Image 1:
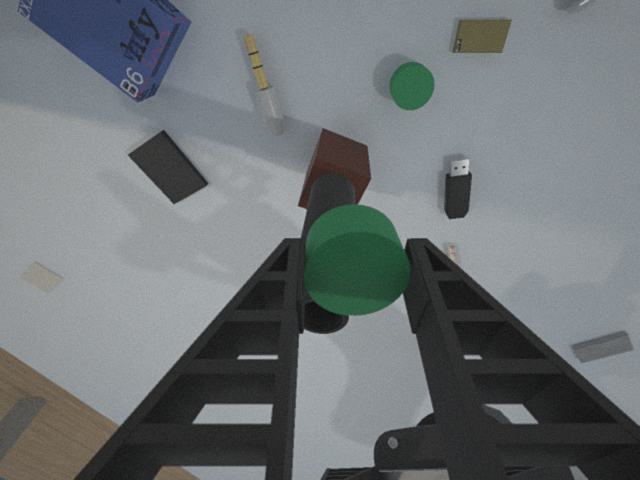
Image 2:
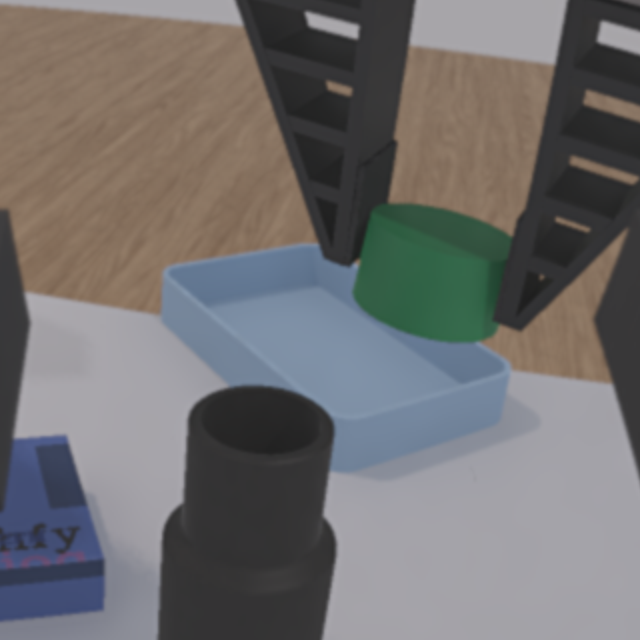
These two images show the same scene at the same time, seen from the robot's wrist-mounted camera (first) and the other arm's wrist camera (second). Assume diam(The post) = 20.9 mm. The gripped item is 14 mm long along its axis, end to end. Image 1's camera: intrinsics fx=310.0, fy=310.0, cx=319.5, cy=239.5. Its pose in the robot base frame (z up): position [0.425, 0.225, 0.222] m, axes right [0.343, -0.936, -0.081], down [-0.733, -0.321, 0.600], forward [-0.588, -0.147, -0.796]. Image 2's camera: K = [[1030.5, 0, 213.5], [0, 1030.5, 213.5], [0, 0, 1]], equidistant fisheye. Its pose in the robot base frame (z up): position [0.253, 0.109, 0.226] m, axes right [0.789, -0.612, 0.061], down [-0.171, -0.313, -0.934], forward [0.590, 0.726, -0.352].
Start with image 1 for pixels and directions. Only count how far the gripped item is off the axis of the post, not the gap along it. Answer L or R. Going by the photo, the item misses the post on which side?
R

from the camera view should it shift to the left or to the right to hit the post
to the left

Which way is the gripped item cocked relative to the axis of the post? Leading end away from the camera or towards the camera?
Away

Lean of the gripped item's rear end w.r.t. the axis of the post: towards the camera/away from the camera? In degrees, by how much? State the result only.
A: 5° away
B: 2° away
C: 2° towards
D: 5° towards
D

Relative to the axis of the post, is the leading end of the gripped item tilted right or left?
Left

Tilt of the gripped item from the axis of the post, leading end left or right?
Left

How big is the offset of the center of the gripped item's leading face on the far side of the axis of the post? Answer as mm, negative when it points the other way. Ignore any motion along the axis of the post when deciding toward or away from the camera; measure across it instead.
-38.3
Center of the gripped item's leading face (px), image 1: [351, 245]
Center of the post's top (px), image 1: [320, 317]
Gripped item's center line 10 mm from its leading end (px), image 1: [355, 267]
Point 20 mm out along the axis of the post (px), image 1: [315, 367]
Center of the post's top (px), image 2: [261, 420]
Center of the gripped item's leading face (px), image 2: [425, 309]
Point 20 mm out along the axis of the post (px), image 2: [274, 292]
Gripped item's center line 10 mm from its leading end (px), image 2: [440, 253]
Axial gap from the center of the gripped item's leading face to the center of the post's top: 5.5 mm
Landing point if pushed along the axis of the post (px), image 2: [420, 339]
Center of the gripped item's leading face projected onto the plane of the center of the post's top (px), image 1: [351, 233]

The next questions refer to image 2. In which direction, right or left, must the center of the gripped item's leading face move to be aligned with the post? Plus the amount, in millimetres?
22.4 mm left

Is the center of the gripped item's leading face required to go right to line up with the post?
No
